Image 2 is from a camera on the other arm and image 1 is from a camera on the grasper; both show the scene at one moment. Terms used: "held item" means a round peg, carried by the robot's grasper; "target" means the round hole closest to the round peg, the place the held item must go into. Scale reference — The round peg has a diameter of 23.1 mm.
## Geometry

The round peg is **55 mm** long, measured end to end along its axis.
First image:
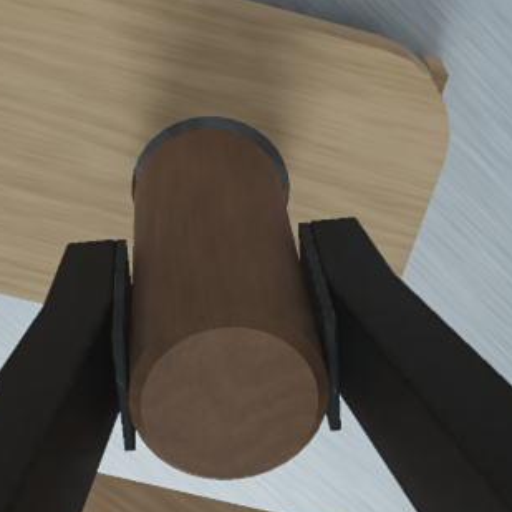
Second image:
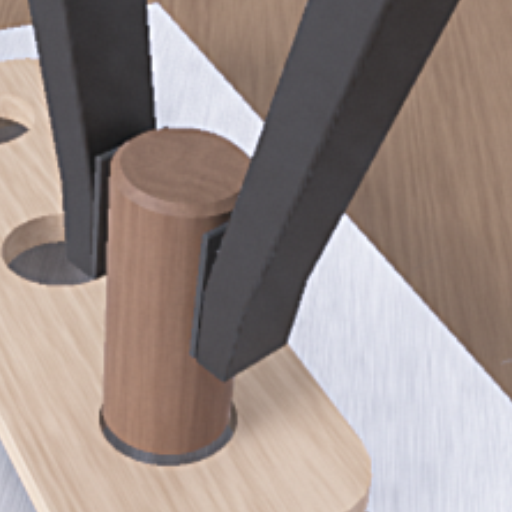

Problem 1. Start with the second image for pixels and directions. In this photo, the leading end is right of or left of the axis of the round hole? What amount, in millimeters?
Left, 0.4 mm

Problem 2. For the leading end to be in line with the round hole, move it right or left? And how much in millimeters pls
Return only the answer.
Right, 0.4 mm

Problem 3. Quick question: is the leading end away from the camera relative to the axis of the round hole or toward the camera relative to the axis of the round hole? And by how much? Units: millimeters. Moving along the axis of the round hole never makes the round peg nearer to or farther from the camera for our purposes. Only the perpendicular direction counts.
Away, 0.2 mm

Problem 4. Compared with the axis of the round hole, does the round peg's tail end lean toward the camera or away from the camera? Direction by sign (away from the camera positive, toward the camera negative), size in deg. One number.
-2.6

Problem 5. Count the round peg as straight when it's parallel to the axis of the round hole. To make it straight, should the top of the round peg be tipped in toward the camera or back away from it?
It should be tipped 2.6 degrees back away from the camera.

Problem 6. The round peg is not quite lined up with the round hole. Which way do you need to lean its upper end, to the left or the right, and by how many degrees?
To the left, 2.6°
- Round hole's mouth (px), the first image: (210, 189)
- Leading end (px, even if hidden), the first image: (207, 193)
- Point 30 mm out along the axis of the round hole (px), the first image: (206, 287)
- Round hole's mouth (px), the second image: (168, 417)
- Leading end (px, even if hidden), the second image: (166, 413)
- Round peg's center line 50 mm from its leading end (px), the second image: (183, 191)
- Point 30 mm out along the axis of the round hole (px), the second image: (170, 286)
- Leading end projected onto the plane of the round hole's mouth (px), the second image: (166, 416)
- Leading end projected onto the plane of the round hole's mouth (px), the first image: (207, 190)
